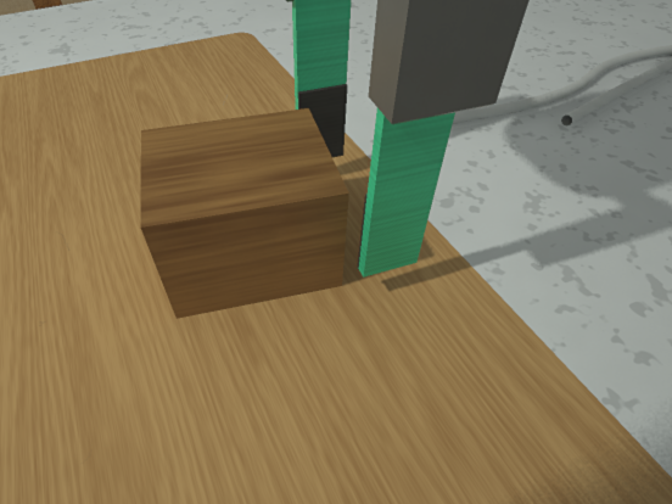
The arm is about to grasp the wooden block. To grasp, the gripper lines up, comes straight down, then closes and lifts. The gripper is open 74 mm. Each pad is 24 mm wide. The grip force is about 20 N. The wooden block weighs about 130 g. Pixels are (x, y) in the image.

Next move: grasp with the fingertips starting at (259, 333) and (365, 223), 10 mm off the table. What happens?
It slips out as the fingers close.
